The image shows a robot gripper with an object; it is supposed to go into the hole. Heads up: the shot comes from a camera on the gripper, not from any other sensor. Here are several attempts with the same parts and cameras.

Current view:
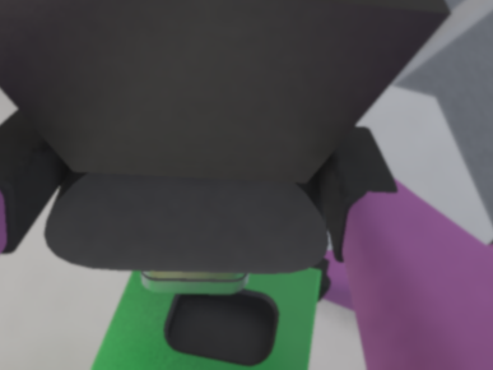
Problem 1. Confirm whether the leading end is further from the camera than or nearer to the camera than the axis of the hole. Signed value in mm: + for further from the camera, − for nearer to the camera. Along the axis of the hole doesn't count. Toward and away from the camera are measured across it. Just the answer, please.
1.8

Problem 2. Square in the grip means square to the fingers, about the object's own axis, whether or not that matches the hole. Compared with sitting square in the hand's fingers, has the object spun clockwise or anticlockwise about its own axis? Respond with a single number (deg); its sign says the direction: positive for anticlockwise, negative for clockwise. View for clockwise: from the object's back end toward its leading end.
0
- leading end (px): (197, 266)
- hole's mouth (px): (222, 320)

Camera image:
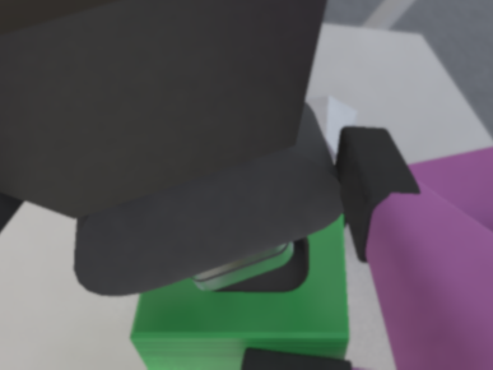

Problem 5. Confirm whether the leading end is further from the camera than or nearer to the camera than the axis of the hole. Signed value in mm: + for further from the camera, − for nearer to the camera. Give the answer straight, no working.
-5.3

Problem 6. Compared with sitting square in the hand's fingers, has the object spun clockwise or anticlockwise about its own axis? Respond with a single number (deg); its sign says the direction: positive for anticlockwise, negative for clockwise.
13
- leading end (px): (243, 252)
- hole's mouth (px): (254, 255)

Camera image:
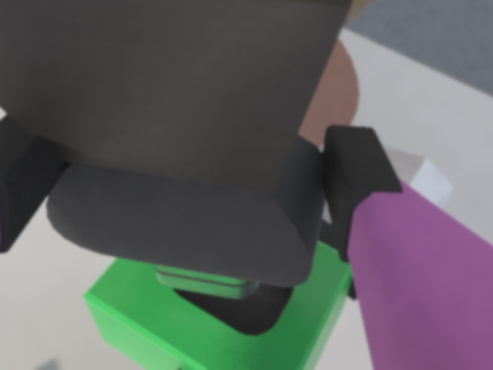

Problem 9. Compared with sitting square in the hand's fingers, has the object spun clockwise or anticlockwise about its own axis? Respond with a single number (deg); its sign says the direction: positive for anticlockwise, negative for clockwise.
-14
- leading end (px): (212, 266)
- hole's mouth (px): (232, 278)

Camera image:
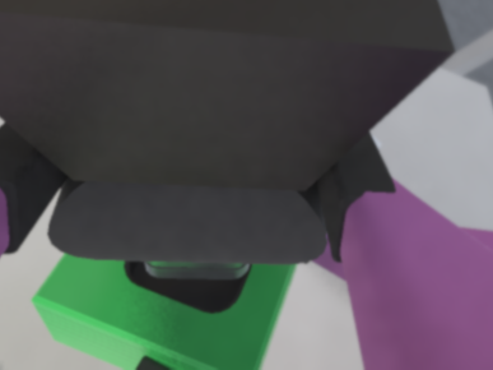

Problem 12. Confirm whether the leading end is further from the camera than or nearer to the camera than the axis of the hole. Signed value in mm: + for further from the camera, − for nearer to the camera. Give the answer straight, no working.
0.3

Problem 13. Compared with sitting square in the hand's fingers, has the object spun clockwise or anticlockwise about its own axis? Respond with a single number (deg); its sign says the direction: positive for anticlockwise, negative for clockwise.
0
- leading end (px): (199, 251)
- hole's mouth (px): (189, 260)

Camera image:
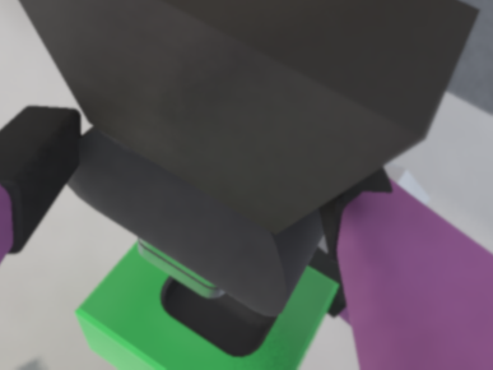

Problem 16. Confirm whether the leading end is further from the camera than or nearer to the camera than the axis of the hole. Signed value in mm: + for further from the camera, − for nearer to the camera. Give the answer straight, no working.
4.7

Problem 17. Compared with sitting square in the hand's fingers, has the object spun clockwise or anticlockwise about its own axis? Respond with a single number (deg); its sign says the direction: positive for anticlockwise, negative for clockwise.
-29
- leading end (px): (191, 254)
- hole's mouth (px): (220, 299)

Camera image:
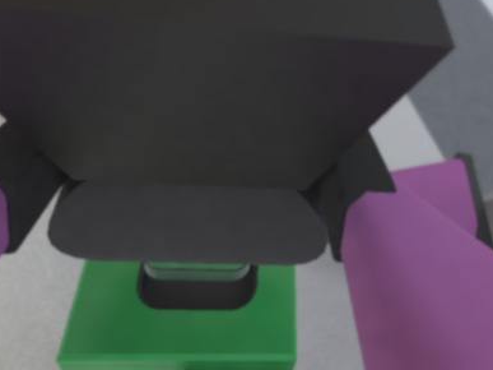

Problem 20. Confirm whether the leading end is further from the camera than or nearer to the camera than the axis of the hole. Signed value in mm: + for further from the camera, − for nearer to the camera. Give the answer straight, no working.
0.0

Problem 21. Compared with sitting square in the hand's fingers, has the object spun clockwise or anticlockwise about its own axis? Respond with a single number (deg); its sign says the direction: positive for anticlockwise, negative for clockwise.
0
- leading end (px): (199, 253)
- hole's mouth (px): (199, 270)

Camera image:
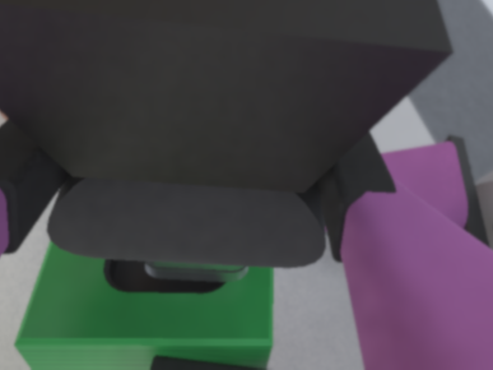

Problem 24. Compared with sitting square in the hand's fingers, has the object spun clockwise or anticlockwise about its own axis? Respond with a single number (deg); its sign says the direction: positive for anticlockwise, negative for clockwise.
-2
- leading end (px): (199, 253)
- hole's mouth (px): (171, 252)

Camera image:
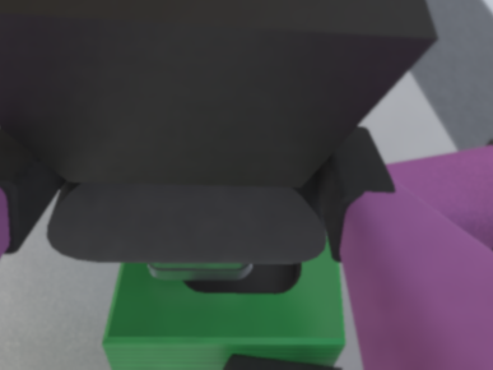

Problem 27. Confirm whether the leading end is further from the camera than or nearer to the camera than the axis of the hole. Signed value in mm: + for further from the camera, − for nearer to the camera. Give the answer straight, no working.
-0.7

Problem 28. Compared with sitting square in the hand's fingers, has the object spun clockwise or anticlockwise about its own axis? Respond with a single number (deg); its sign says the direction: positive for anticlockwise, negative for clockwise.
0
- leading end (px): (202, 253)
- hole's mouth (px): (242, 253)
